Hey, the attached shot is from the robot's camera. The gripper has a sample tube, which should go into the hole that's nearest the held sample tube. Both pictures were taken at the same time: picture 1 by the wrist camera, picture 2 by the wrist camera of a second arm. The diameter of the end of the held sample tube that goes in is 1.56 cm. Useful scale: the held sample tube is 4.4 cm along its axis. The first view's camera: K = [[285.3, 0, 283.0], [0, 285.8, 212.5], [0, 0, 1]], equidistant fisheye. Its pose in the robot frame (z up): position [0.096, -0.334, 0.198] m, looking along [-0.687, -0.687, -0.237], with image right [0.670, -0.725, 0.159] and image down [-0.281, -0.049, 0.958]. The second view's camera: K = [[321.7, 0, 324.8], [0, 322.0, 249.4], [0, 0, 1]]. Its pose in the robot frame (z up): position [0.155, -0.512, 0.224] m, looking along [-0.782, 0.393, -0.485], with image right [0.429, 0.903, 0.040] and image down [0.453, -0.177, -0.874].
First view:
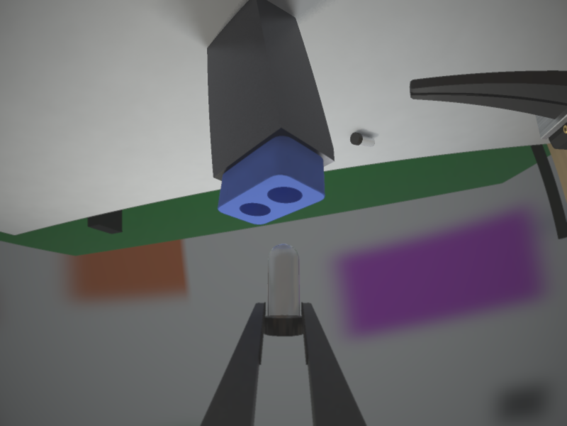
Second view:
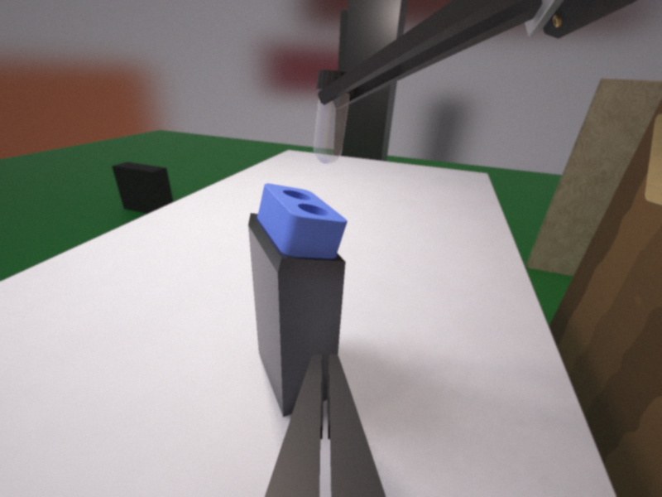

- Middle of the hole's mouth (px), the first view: [284, 195]
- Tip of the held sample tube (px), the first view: [283, 244]
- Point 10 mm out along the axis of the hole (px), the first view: [284, 212]
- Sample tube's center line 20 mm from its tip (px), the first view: [283, 284]
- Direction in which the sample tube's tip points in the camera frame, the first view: [0.00, -0.96, 0.27]
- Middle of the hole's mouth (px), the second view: [313, 209]
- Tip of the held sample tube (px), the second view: [325, 163]
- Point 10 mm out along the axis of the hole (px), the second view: [317, 193]
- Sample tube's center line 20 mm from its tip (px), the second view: [330, 125]
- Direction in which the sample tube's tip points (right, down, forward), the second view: [-0.13, 0.92, 0.36]
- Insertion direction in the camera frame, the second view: [-0.27, 0.89, 0.37]
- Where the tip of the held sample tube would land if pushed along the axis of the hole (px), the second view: [312, 209]
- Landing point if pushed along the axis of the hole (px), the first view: [285, 195]
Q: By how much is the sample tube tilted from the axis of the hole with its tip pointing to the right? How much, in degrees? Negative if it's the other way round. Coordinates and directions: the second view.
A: 8
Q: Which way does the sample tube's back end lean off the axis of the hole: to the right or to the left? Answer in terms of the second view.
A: Left
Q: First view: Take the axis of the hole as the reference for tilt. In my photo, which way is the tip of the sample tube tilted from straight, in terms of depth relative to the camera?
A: Toward the camera
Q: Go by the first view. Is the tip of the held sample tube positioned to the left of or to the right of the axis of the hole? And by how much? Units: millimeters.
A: 0 mm
